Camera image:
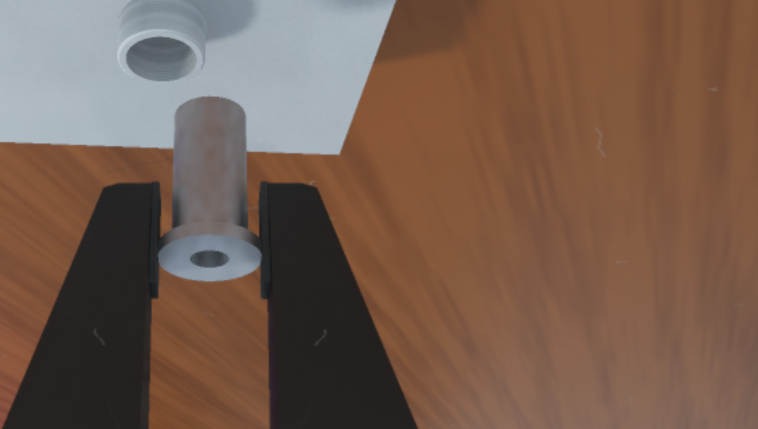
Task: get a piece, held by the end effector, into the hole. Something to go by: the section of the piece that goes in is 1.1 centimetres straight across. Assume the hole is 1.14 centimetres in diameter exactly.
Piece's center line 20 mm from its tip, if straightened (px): (209, 233)
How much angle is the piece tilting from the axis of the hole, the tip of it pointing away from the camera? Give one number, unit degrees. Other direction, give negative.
1
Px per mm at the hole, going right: 6.2
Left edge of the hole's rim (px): (125, 59)
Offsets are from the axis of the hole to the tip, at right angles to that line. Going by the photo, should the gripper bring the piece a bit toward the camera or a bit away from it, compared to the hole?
A bit away from the camera, 0.7 mm.
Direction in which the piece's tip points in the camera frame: [0.02, -0.89, 0.45]
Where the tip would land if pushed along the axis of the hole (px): (210, 58)
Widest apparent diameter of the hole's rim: 71 px
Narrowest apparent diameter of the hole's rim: 44 px
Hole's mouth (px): (161, 59)
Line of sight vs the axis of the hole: 52°
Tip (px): (210, 117)
